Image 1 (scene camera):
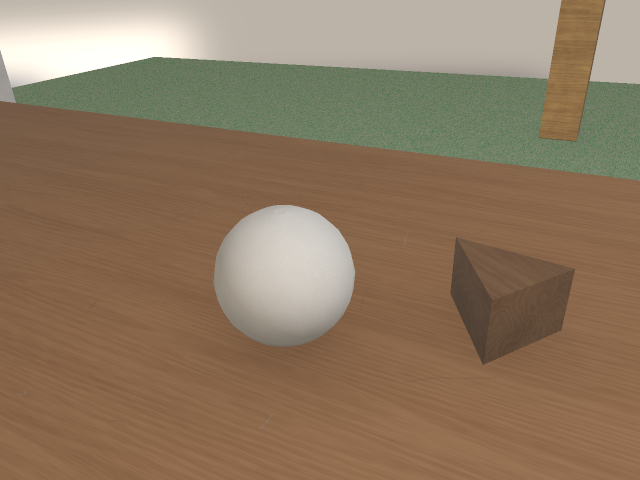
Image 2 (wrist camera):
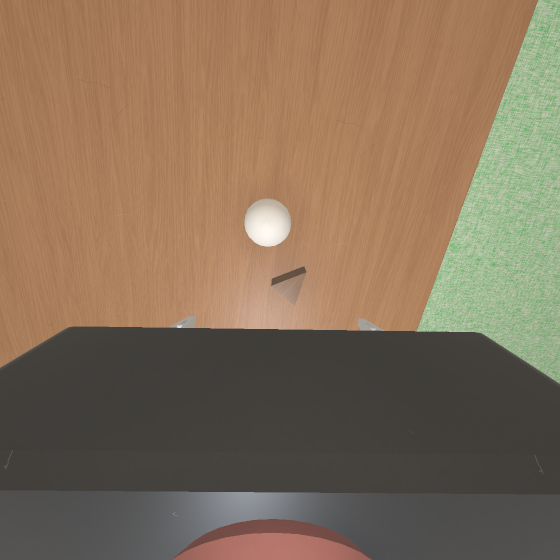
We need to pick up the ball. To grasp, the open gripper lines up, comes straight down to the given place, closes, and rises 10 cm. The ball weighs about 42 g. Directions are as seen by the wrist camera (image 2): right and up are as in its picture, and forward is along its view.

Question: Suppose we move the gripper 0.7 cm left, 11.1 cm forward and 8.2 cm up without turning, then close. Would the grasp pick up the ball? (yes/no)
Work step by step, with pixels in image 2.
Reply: Open fingertips: (226, 225) and (316, 227)
Their height above the table: 3.2 cm
Way in: clear.
The fingers overlap it by 1.9 cm from their tips.
Width at the pads: 4.9 cm
Once gripped, the pads press on it about 15° from head-on.
Weight: about 42 g
Center of mass: (267, 223), 0.3 cm horizontally from the middle of where it's gripped
The pads can hold that.
Answer: yes

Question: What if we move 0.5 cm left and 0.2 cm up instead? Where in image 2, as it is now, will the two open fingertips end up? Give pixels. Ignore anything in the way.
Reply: (186, 315) and (349, 318)

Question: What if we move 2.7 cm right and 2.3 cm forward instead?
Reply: (246, 313) and (386, 315)

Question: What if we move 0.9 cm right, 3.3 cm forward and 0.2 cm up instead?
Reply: (223, 309) and (355, 311)

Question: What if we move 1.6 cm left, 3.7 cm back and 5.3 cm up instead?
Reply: (128, 212) and (350, 216)
